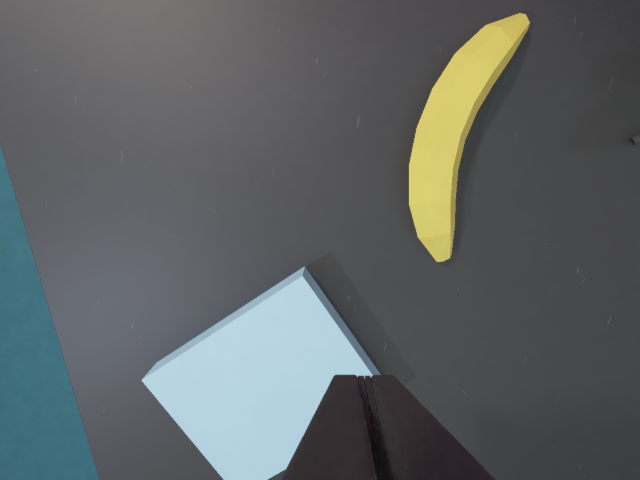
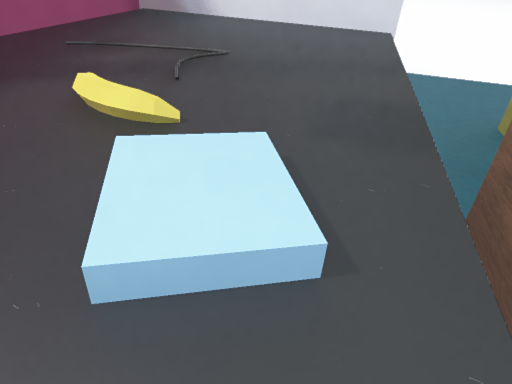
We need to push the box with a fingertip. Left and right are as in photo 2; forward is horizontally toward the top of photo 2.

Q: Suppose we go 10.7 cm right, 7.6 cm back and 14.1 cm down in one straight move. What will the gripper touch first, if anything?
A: The box
